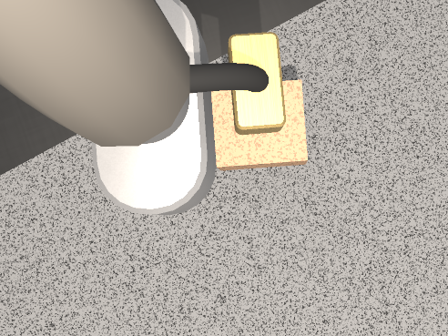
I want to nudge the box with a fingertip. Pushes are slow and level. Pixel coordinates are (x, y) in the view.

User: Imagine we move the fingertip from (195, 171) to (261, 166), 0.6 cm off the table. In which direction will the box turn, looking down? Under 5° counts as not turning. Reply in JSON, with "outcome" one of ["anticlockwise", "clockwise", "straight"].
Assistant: {"outcome": "anticlockwise"}
